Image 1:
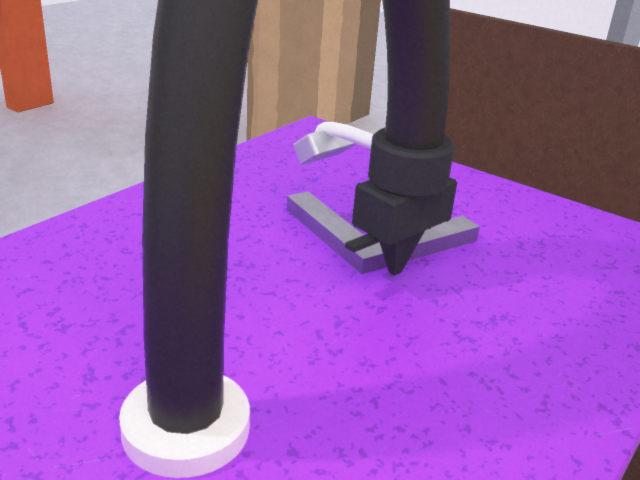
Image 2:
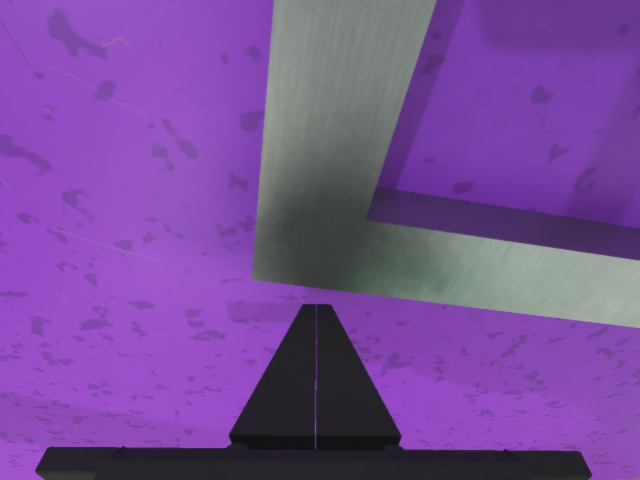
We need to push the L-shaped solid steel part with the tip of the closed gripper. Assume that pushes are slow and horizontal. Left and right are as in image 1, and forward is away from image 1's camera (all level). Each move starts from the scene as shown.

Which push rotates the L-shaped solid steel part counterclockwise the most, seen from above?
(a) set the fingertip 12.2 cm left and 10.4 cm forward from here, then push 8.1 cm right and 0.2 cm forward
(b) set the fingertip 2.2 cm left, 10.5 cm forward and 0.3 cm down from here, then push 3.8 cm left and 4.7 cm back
(b)

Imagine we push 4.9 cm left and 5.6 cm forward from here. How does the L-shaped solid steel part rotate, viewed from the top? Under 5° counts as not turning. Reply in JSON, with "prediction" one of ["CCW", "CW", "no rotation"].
{"prediction": "CW"}

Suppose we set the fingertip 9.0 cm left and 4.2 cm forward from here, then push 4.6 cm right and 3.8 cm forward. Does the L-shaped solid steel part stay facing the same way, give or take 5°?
No.

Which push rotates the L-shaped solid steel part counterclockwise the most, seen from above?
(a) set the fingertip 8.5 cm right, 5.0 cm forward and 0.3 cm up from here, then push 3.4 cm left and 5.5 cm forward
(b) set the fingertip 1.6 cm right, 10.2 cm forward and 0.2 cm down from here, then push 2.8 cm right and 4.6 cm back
(a)

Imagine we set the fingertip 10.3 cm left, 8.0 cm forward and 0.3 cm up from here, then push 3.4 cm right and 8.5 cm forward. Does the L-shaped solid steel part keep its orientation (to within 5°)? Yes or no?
No

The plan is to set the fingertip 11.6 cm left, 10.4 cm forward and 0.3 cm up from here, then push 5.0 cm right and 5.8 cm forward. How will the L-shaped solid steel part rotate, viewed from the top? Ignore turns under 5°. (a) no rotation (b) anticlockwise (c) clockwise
c

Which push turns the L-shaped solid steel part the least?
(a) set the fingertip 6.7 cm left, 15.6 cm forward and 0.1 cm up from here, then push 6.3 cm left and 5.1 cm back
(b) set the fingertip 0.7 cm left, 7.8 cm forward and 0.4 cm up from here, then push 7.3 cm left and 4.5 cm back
(b)

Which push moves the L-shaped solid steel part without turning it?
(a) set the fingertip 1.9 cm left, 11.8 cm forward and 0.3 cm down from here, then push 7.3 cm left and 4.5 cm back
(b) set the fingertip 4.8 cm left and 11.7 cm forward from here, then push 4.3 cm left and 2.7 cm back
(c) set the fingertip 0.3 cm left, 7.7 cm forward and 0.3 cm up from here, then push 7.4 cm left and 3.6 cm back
(c)

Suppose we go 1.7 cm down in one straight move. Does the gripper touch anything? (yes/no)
yes

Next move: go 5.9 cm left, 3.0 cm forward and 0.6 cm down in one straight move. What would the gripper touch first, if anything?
The L-shaped solid steel part
